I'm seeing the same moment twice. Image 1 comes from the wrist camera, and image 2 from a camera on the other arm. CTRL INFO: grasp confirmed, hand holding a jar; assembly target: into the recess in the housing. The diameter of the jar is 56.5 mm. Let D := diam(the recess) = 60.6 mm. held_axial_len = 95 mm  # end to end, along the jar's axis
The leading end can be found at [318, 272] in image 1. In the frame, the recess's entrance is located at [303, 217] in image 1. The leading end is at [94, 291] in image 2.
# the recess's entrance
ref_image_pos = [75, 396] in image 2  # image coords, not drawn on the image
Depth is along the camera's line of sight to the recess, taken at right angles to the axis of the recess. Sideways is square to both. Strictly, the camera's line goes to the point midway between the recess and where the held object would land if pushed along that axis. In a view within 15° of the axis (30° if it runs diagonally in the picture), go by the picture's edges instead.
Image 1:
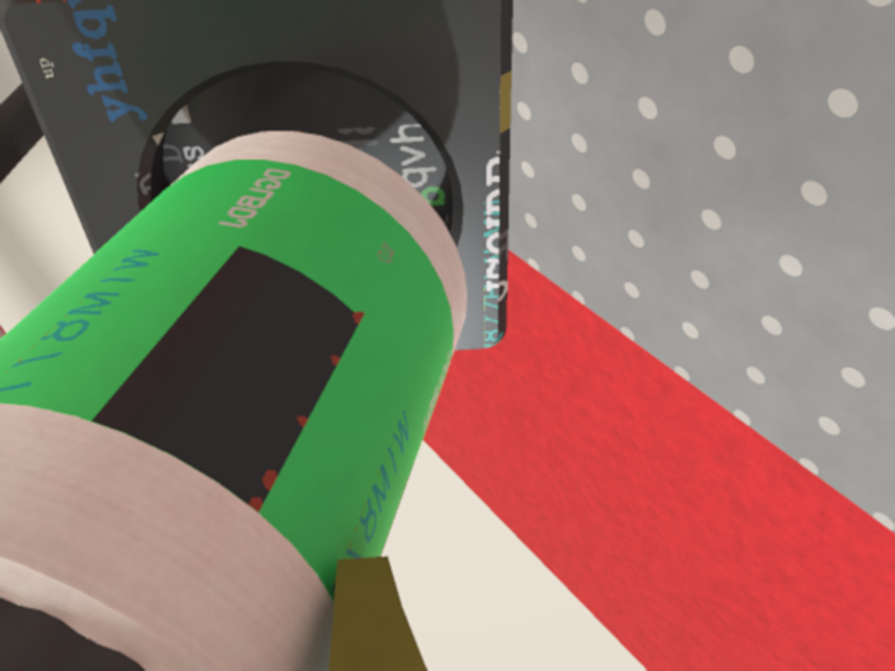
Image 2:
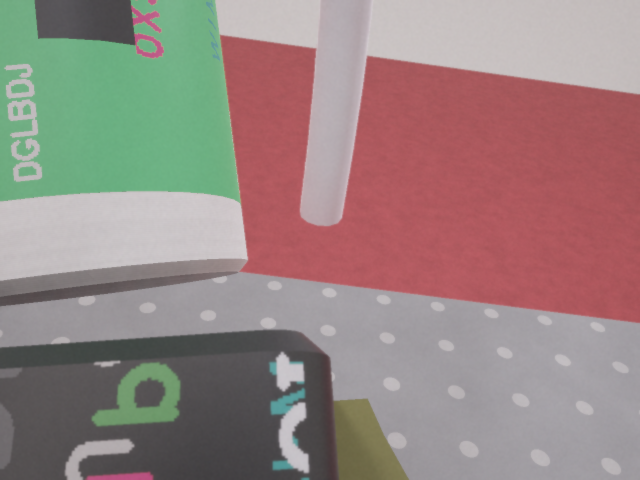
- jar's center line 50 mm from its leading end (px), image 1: [185, 476]
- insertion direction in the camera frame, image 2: [0.06, 0.93, -0.36]
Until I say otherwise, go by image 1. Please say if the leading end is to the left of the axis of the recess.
no
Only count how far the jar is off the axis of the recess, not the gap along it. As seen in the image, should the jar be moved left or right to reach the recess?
Left
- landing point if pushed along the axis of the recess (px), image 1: [325, 215]
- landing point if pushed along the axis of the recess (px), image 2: [85, 399]
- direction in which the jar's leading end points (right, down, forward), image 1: [0.24, -0.59, 0.77]
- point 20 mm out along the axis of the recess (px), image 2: [85, 278]
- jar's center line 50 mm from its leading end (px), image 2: [68, 30]
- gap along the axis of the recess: 19 mm
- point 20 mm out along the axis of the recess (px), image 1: [294, 277]
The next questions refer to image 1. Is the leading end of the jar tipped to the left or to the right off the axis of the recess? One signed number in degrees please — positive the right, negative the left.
17
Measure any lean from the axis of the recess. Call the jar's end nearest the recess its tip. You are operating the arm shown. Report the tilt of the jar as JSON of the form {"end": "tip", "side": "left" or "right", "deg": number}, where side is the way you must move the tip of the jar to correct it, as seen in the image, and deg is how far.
{"end": "tip", "side": "left", "deg": 17}
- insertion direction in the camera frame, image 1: [-0.05, -0.66, 0.75]
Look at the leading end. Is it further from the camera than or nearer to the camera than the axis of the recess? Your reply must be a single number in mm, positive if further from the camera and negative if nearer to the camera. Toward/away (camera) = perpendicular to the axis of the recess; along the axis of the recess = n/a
-1
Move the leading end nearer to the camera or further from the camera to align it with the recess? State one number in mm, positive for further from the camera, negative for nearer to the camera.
1
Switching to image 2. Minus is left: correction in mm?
-2 mm
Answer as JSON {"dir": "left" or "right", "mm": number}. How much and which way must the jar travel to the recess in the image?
{"dir": "left", "mm": 2}
